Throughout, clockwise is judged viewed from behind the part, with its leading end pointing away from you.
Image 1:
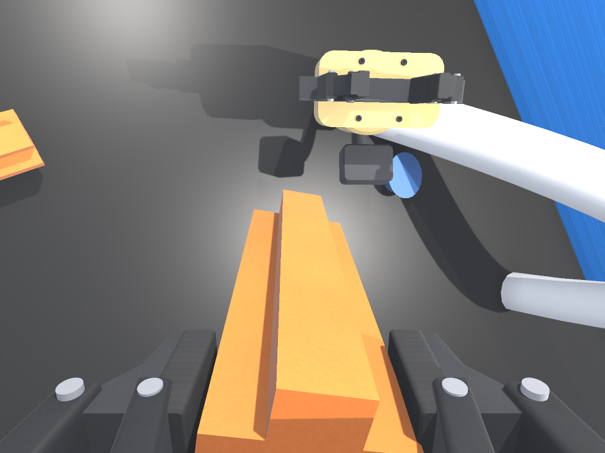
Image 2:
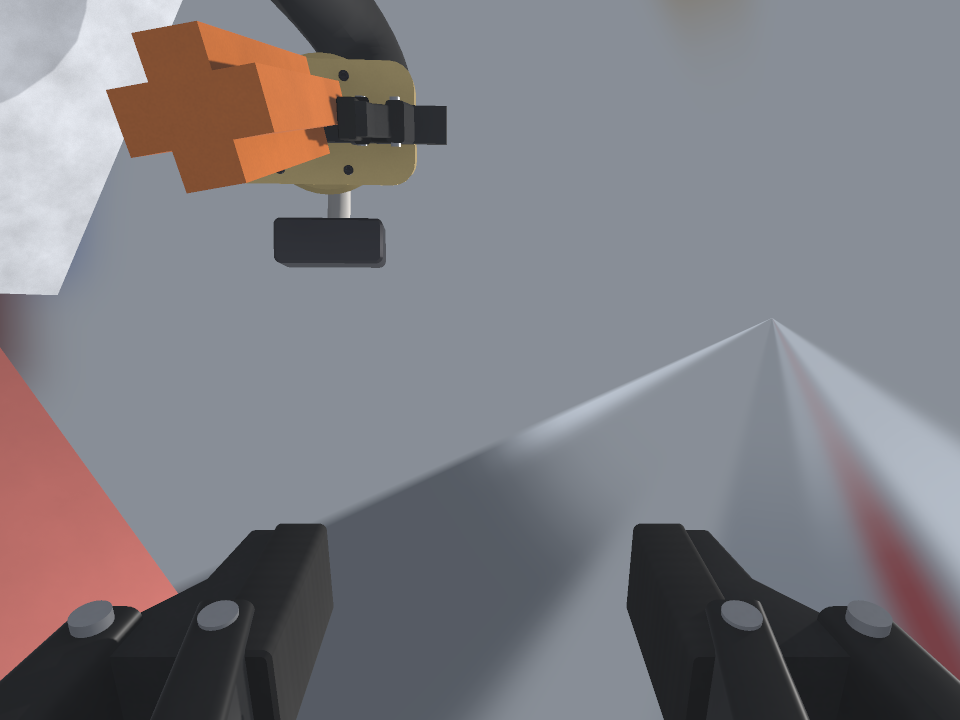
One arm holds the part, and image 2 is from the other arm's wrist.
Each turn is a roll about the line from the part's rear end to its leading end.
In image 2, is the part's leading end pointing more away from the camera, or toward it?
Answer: Toward
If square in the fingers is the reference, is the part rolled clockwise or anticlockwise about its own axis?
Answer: Clockwise
